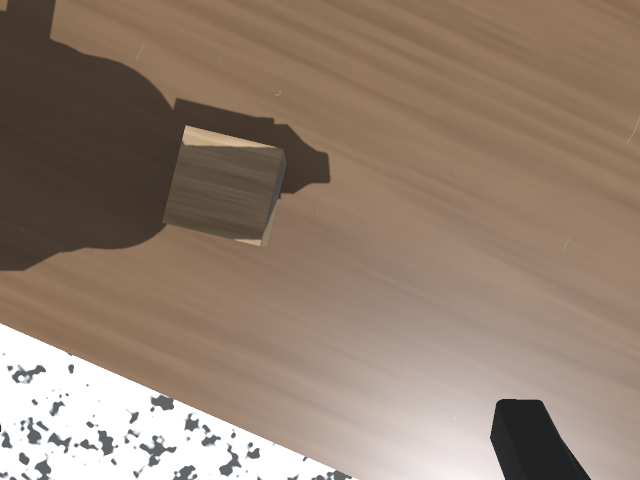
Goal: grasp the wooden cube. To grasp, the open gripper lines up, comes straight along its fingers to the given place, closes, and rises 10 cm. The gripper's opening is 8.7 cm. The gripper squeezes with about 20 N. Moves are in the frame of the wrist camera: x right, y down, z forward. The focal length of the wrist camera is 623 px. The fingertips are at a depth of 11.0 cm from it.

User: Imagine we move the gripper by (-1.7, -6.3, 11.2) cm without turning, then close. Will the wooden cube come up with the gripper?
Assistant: Yes

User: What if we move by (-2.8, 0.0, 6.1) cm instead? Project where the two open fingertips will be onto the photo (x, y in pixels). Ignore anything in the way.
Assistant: (12, 349) and (331, 356)
